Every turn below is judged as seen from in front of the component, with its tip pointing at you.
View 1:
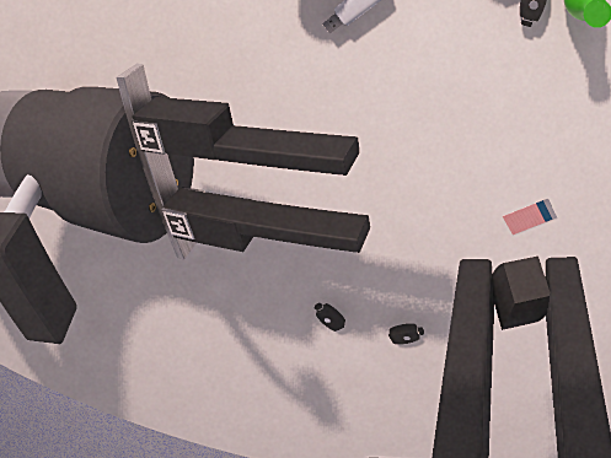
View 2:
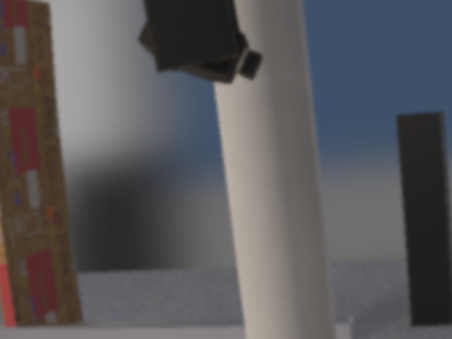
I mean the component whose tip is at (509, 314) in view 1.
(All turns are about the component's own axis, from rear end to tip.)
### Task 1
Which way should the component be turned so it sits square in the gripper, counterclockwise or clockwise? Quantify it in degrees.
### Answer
Counterclockwise, 15°
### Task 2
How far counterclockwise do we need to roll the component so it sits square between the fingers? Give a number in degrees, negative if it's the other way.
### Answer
+15
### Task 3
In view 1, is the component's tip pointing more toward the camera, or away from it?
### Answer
Away
